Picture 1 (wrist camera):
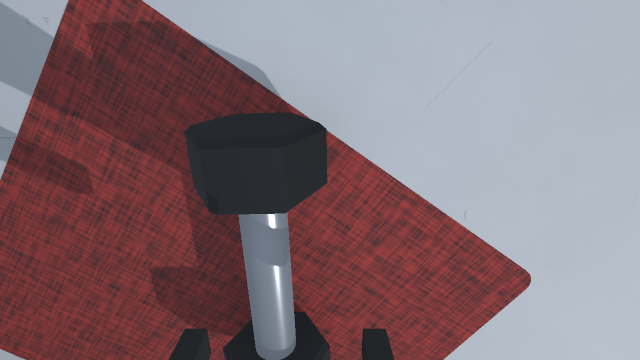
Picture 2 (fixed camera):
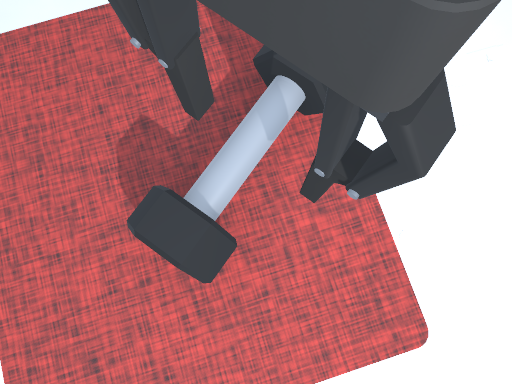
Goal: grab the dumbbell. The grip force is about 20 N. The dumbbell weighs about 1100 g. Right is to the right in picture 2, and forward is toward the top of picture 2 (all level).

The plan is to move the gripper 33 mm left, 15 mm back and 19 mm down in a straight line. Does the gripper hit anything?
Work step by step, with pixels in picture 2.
Path of the gripper's tip: (256, 145) to (199, 181)
Height above the table: 67 mm to 48 mm
Nothing is in the way.
Answer: No
